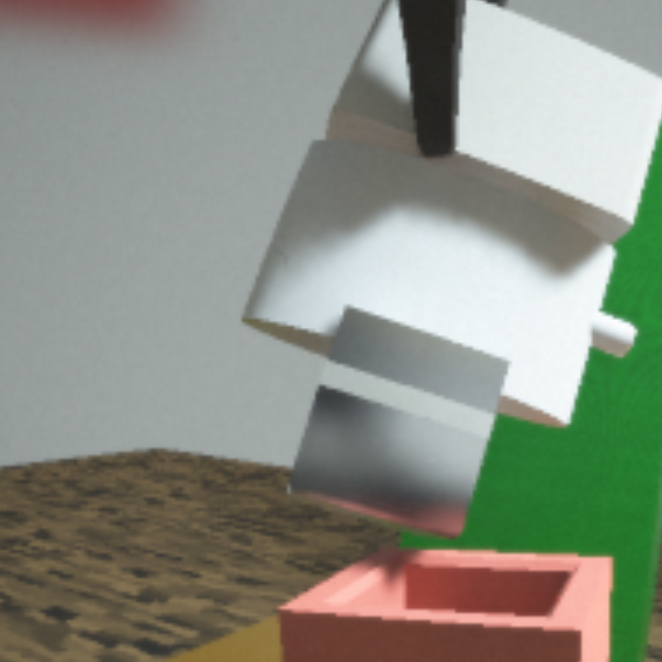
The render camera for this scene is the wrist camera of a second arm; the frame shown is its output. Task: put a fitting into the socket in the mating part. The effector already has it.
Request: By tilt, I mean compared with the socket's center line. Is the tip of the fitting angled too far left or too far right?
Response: Too far left

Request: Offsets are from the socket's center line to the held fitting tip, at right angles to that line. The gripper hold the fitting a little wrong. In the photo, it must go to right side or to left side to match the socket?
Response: Right side

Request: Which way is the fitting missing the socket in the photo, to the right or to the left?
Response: It's missing it to the left.

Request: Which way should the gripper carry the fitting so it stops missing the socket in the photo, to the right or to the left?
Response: It should carry it to the right.

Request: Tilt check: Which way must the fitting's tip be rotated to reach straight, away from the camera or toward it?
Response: The tip must be rotated 13° away from the camera.

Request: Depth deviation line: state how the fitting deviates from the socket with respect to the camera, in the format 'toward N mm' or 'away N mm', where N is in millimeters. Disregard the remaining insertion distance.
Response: away 13.6 mm

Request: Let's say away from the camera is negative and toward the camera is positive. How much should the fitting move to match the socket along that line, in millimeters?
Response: +13.6 mm

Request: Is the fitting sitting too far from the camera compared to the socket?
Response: Yes
